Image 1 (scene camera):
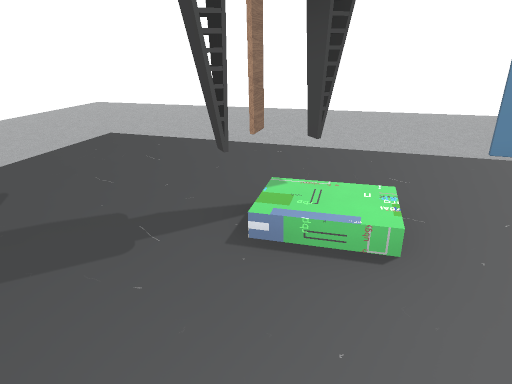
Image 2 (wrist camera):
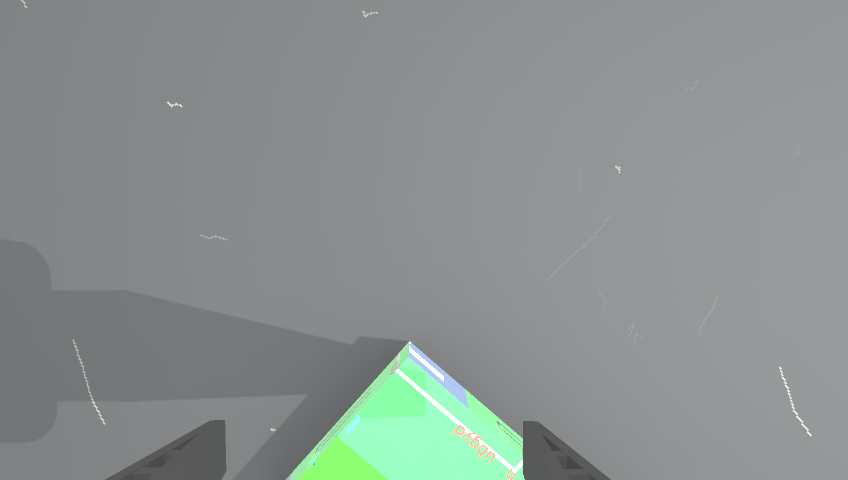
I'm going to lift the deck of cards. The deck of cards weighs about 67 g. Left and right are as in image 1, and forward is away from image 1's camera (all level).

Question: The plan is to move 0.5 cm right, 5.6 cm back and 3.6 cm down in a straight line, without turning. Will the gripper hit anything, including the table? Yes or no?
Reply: Yes
